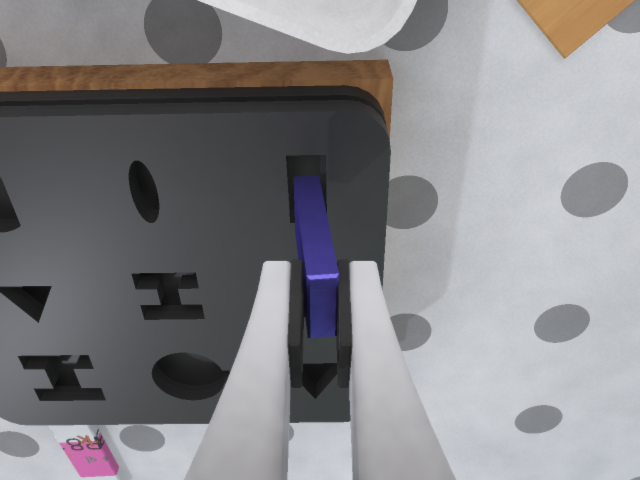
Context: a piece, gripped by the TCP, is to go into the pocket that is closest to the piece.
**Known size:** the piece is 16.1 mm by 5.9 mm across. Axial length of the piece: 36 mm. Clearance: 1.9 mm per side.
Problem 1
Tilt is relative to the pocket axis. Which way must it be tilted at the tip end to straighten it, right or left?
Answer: right
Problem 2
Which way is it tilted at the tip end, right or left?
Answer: left
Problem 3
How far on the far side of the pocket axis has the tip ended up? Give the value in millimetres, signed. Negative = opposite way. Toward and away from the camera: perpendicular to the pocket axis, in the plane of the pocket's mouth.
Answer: -1.2
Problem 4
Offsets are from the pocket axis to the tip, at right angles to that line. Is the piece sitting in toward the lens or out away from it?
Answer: in
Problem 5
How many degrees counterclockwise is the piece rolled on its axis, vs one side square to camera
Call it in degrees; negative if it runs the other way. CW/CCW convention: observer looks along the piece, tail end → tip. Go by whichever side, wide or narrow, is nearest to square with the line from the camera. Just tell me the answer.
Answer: -7
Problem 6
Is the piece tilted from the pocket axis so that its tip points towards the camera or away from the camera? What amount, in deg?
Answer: 0°
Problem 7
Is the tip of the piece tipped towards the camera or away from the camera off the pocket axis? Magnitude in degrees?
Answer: 0°
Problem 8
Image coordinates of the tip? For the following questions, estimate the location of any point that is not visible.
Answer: [306, 204]
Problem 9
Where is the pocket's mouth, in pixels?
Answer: [307, 190]
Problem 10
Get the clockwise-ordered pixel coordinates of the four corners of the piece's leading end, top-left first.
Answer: [295, 177], [316, 176], [316, 229], [297, 230]
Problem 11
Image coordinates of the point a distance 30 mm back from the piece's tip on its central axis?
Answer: [319, 286]
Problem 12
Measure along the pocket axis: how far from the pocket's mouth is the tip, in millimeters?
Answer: 8.4 mm
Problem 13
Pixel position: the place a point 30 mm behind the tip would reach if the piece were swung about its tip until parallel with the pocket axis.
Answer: [303, 287]
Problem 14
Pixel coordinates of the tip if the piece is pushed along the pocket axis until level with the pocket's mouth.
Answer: [307, 186]
